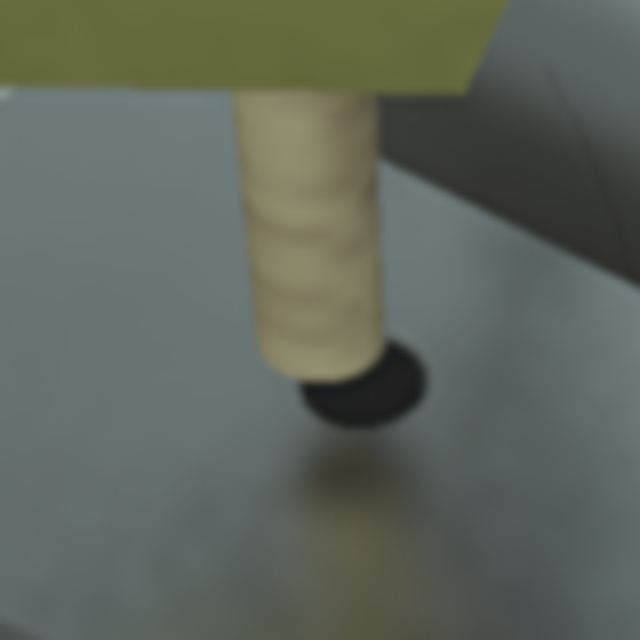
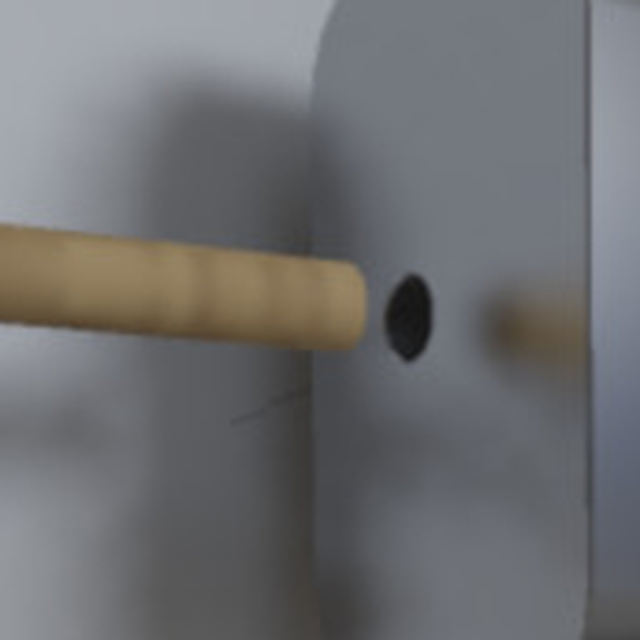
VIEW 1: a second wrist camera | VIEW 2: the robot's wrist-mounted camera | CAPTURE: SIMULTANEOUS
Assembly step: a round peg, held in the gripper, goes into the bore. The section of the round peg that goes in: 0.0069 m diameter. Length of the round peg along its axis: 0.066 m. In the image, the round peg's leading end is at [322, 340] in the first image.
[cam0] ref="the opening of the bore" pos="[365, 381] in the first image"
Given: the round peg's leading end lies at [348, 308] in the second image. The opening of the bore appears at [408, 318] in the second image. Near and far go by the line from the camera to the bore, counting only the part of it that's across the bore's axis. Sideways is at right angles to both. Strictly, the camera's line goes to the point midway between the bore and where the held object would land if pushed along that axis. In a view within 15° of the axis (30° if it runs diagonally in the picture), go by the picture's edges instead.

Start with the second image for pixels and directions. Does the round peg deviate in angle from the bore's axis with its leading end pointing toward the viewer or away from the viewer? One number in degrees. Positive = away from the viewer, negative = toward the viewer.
-5
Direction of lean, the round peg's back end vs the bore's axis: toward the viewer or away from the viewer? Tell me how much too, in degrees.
Away, 5 deg
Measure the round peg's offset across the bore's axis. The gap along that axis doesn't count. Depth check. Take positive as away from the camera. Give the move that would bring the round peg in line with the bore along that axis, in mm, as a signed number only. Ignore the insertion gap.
+2.6
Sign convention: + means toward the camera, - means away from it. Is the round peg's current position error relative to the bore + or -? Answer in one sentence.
The error is +.
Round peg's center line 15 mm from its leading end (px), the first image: [309, 167]
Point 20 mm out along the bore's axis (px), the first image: [334, 179]
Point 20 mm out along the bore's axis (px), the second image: [178, 290]
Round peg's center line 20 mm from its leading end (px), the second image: [90, 282]
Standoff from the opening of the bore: 7.1 mm
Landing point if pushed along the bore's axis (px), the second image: [425, 317]
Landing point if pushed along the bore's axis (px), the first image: [333, 407]
